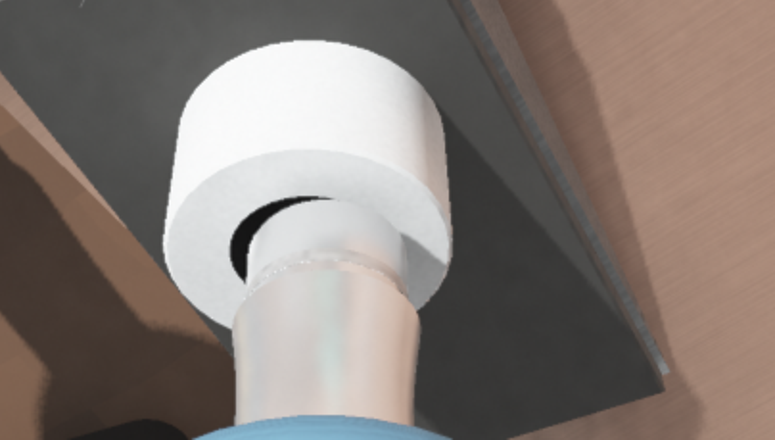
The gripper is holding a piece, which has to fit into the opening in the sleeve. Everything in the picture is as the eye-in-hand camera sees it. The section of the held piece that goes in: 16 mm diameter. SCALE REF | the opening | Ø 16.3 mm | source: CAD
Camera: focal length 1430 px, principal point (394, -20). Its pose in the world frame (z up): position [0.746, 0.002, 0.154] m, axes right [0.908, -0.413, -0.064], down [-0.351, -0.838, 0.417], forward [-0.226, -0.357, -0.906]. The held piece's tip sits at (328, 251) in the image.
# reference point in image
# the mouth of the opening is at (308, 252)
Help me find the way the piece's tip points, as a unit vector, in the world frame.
[0.02, 0.24, -0.97]
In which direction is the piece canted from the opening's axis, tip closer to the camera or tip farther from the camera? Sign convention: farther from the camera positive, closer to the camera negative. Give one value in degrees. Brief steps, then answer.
If it were straight, the piece would be seen about 47° from end-on
It's seen about 48° from end-on
Its rear end leans 48 - 47 = 1° farther from the camera, so its tip points closer to the camera
Answer: -1
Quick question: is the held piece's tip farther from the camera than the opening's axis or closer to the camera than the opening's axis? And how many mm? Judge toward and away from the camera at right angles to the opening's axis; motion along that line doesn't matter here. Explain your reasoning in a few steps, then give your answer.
Tip at (328, 251), opening at (308, 252)
Gap along the axis ≈ 1.5 mm
Pushed straight in, it lands at (328, 240)
Its miss has a component of 12.3 px closer to the camera
Scale that way ≈ 6.83 px/mm
Offset = 12.3 / 6.83 = 1.8 mm
Answer: 1.8 mm closer
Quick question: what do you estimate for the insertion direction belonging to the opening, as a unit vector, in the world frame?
[0.00, 0.21, -0.98]
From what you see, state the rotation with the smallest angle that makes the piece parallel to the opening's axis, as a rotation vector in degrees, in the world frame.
[-1, 1, 0]
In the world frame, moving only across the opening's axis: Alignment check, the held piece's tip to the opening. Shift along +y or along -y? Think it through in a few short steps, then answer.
Move right ≈ -2.0 mm, along [0.89, -0.45, -0.10]
Move farther from the camera ≈ 1.8 mm, along [-0.46, -0.87, -0.19]
y: -2.0 × -0.45 + 1.8 × -0.87 = -0.7 mm
Answer: -y
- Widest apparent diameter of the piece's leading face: 149 px
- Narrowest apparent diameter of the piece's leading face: 100 px
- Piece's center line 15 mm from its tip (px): (325, 374)
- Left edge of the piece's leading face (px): (253, 250)
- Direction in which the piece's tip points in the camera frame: [-0.02, -0.61, 0.79]
